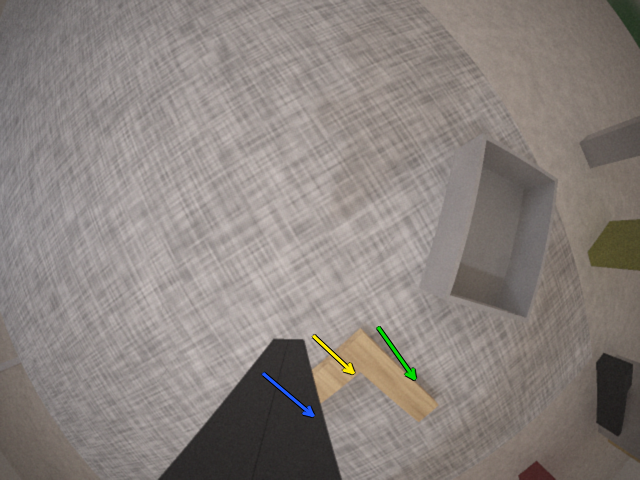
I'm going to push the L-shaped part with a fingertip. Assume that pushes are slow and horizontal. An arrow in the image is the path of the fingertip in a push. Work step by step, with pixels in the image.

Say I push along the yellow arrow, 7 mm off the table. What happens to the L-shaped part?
Center of mass: (365, 382)
Path: (314, 336) to (352, 372)
The line of the push goes through the center of mass.
That leaves almost no lever to turn it.
Answer: It slides along with almost no turn.
